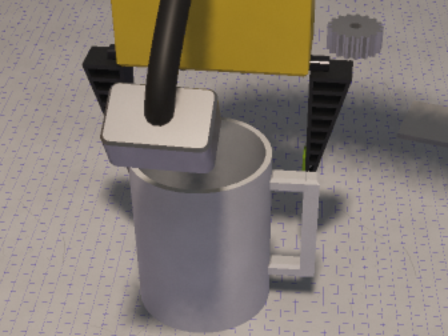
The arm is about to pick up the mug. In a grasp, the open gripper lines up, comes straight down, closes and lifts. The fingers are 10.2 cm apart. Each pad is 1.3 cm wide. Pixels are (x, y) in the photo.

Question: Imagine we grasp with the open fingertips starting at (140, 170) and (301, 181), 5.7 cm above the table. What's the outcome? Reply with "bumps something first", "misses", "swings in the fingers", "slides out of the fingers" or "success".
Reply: slides out of the fingers
